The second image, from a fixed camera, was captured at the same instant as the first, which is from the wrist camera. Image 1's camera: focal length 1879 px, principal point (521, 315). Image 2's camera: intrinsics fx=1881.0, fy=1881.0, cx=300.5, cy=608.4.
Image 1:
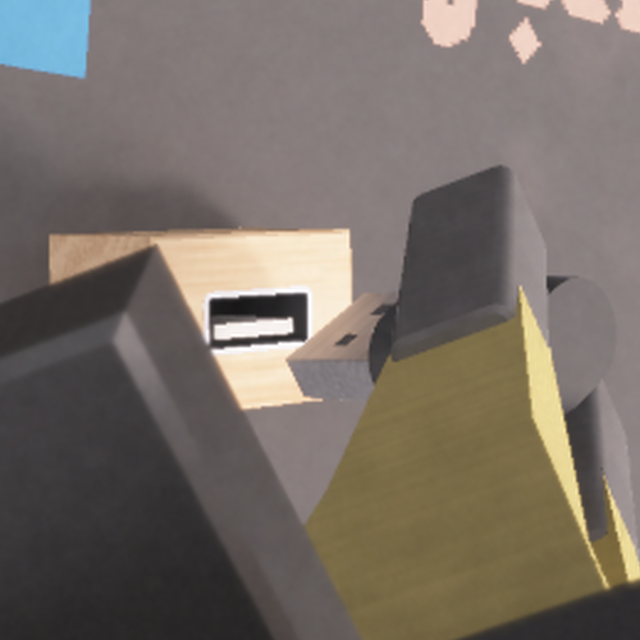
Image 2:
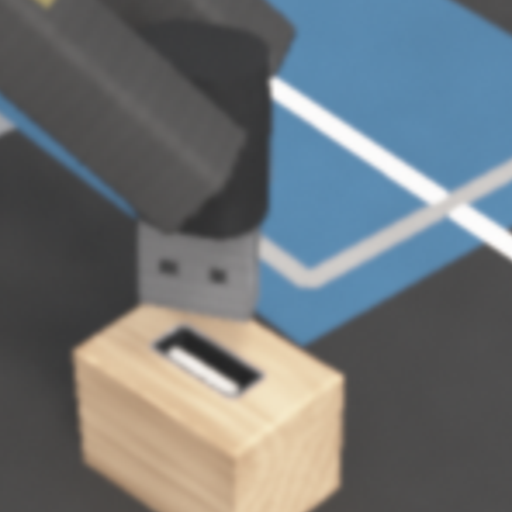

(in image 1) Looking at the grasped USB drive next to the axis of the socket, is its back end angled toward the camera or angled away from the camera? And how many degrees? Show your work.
If it were straight, the grasped USB drive would be seen about 41° from end-on
It's seen about 41° from end-on
Its back end leans 41 - 41 = 0°
So: 0°
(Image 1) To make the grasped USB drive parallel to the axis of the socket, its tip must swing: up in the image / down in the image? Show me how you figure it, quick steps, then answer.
Tip at (334, 344)
20 mm back along its center line: (482, 346)
If it were straight, that would be at (483, 355)
The difference has a component of 9.1 px up in the image
At about 11.35 px/mm, that's 9.1 / 11.35 = 0.8 mm
Its back end leans asin(0.8 / 20) = 2° that way, so its tip points down in the image
So: Up
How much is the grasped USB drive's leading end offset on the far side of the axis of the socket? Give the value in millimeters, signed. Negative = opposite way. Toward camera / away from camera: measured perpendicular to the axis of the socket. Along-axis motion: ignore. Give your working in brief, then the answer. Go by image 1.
Image 1: tip at (334, 344), socket at (259, 320)
Image 2: tip at (199, 302), socket at (207, 361)
Let g be the gap along the axis, d the offset away from image 1's camera, and s the offset downward in image 1
s ≈ 1.9 mm
In image 1 it looks 7.2 mm out along the axis: 0.63 g + 0.78 d - 0.01 s = 7.2
In image 2 it looks 6.1 mm out along the axis: 0.75 g - 0.52 d - 0.41 s = 6.1
Solving: g = 10.0 mm, d = 1.2 mm
So: 1.2
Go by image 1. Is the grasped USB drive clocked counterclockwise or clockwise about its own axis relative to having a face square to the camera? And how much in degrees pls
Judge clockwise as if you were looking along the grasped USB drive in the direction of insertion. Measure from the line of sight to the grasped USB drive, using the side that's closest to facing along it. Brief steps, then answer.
Across its tip, its midline runs from (324, 324) to (343, 364)
Square to the camera, that would run from (334, 320) to (333, 368)
So it's rolled about 33° counterclockwise
So: Counterclockwise, 33°
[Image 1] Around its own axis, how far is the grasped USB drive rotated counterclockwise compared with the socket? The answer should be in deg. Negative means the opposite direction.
29
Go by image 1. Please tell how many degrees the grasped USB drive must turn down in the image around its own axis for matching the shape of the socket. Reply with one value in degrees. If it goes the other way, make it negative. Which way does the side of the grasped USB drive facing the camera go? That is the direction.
-29
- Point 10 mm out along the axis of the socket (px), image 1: (325, 324)
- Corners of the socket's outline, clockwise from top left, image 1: (207, 298), (307, 291), (309, 341), (208, 350)
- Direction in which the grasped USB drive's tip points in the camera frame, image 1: [-0.72, 0.00, 0.69]
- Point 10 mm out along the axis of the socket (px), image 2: (205, 290)
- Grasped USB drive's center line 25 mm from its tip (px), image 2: (199, 95)
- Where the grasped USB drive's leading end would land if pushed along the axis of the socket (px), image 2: (201, 373)
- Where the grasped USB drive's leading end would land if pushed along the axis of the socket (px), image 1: (267, 339)
